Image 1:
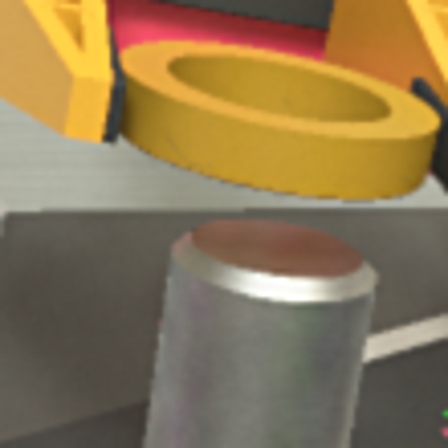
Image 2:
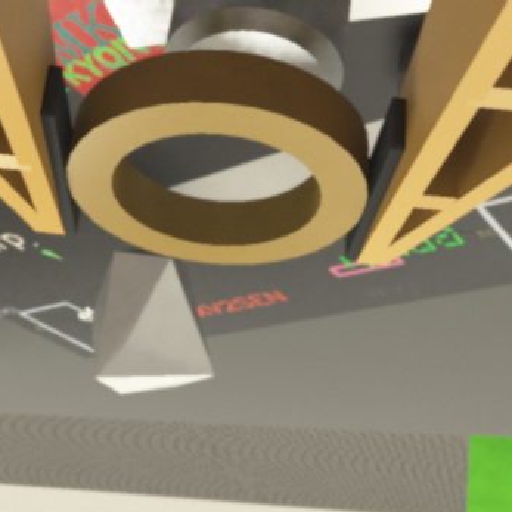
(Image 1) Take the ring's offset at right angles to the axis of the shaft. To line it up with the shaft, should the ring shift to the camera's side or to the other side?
the camera's side

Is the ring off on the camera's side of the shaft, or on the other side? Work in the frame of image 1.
the other side

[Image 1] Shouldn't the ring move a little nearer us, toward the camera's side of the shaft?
Yes

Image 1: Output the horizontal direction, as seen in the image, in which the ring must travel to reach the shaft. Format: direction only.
right

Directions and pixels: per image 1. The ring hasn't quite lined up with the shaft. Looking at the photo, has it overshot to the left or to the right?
It has overshot to the left.

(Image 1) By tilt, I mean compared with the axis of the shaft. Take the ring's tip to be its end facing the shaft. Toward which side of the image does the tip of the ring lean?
Left
